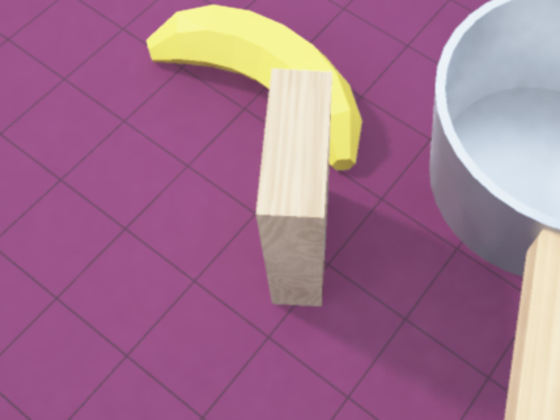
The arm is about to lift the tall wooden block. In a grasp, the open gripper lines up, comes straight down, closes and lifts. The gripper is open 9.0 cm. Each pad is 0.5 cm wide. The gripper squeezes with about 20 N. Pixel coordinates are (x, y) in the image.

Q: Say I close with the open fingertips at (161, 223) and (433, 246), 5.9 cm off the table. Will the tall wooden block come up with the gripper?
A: Yes.
